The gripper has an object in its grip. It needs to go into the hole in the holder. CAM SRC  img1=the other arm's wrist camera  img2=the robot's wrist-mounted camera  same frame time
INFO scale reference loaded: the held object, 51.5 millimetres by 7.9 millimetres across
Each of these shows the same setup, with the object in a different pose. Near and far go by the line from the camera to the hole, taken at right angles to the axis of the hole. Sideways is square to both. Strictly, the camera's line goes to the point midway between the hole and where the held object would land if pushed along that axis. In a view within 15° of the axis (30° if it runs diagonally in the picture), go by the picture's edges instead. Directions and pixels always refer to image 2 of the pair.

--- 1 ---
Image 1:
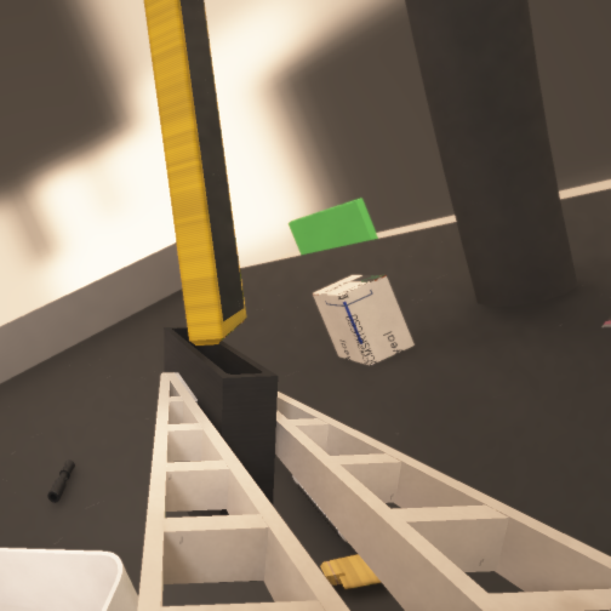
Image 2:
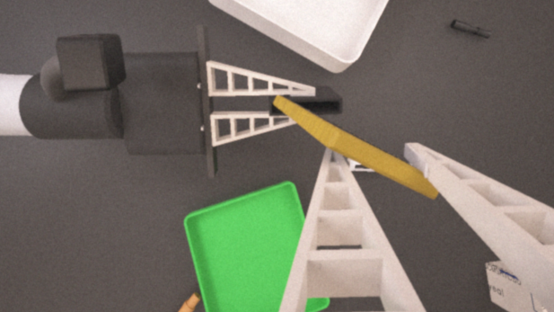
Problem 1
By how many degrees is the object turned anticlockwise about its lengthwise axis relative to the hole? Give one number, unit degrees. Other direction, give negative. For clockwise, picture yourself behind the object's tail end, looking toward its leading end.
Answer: -29
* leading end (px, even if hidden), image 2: (304, 114)
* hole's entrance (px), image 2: (305, 107)
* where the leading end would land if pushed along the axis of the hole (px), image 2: (304, 112)
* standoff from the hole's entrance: 4.4 mm

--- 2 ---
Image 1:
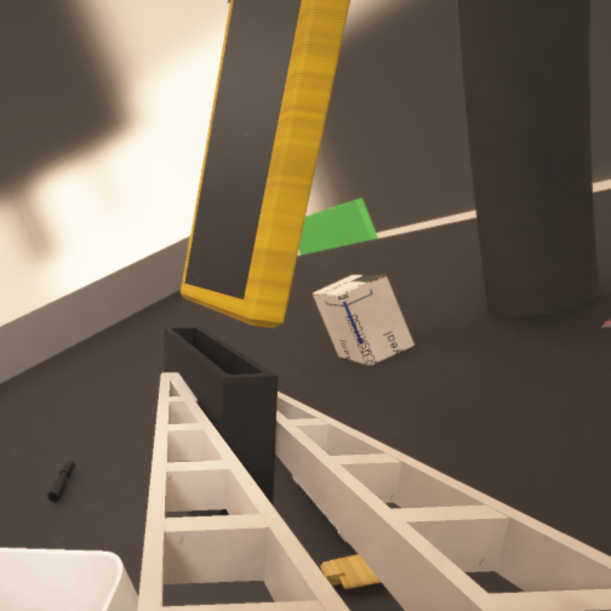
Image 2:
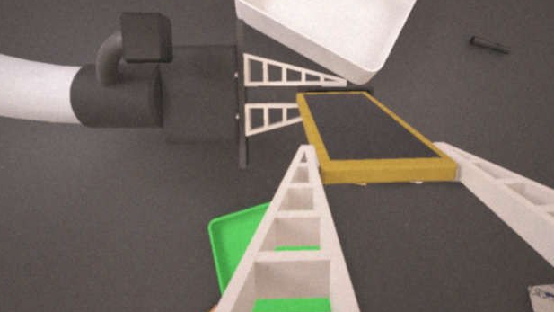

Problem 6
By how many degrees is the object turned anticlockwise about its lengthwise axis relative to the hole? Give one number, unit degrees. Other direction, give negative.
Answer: 0
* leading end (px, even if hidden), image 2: (331, 97)
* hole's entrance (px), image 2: (338, 95)
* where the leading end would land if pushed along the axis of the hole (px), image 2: (328, 95)
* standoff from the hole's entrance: 12.2 mm

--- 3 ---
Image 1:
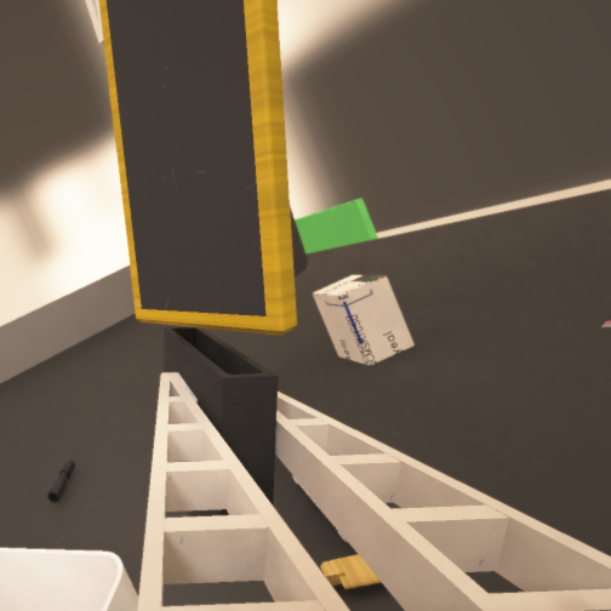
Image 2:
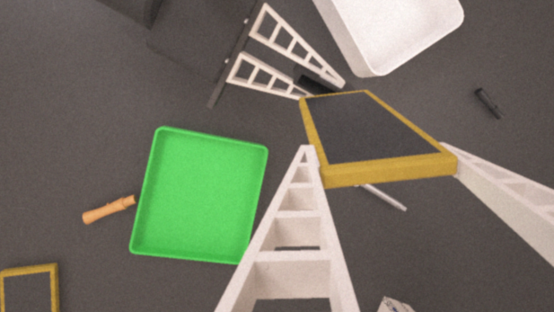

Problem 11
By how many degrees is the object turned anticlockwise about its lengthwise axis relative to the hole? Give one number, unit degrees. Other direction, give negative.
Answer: 35
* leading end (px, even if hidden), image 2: (333, 98)
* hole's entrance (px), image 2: (329, 94)
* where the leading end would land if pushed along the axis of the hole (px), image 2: (332, 95)
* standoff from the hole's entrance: 5.6 mm

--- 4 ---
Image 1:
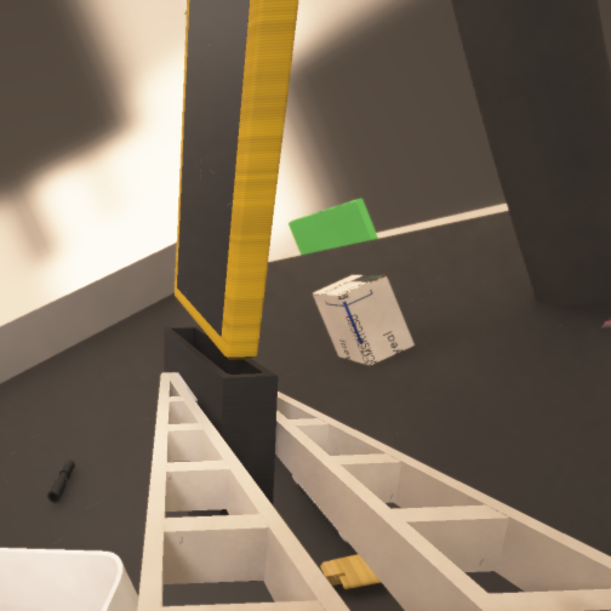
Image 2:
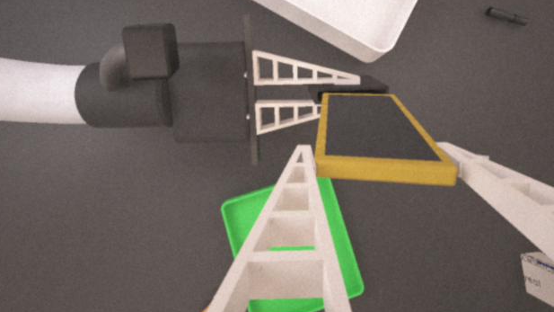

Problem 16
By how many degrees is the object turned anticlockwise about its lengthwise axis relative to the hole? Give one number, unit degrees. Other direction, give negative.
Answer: -1
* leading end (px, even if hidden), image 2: (357, 98)
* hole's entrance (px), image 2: (351, 95)
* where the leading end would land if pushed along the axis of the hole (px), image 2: (355, 96)
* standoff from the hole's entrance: 6.2 mm

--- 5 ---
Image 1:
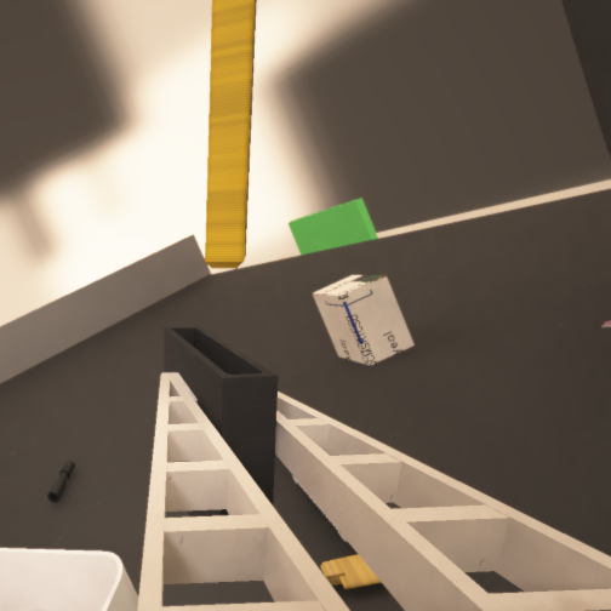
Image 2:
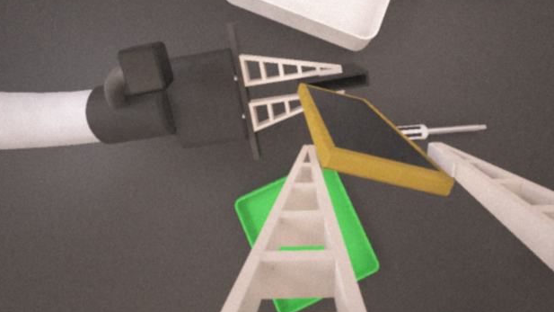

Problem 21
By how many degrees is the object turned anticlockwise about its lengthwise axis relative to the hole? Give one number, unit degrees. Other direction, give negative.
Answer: -24
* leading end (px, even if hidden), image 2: (331, 95)
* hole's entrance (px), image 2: (335, 84)
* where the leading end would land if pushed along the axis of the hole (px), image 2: (326, 88)
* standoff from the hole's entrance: 24.8 mm
